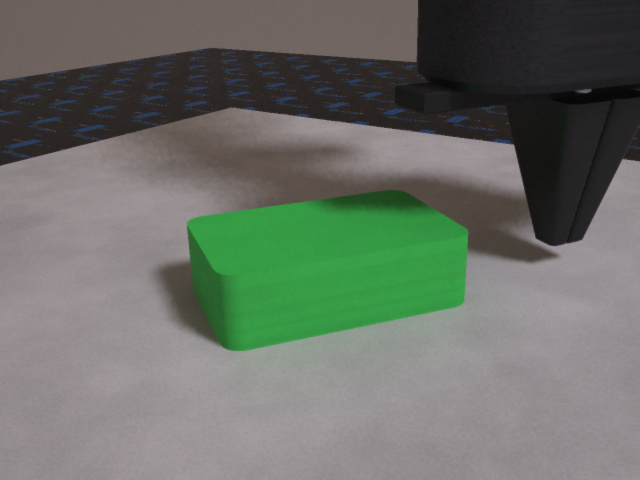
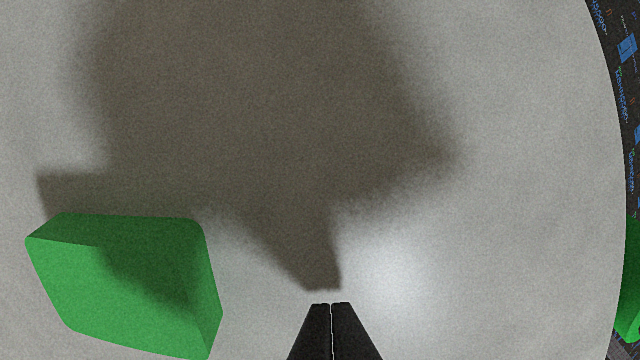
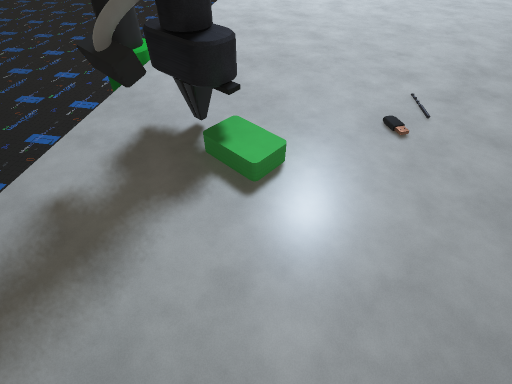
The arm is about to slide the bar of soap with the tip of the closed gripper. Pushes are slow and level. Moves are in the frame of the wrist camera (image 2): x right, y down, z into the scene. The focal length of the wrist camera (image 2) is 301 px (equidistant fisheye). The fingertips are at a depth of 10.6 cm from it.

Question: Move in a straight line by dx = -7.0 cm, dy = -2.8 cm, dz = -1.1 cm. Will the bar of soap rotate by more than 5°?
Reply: Yes
